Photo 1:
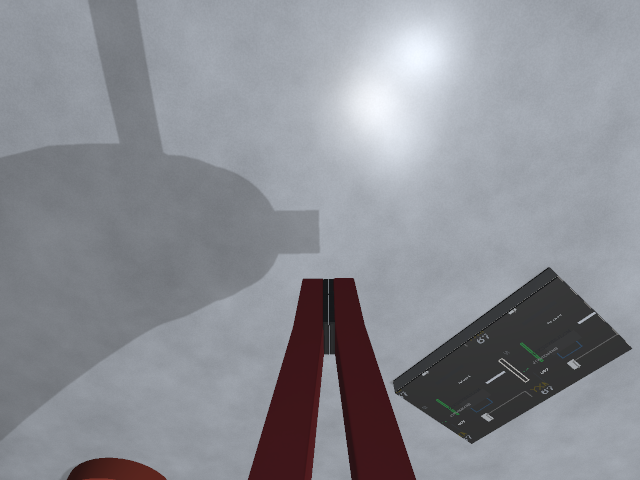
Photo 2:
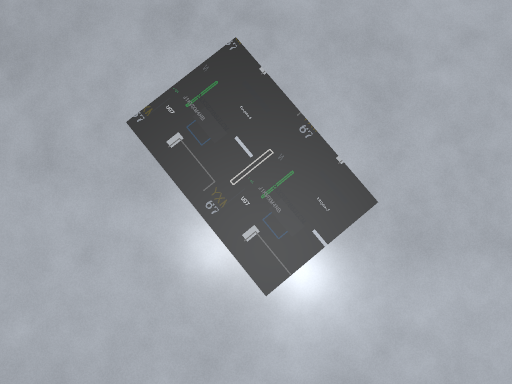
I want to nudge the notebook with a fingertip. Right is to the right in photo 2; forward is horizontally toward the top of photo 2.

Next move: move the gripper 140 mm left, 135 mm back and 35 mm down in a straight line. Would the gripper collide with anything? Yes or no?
No
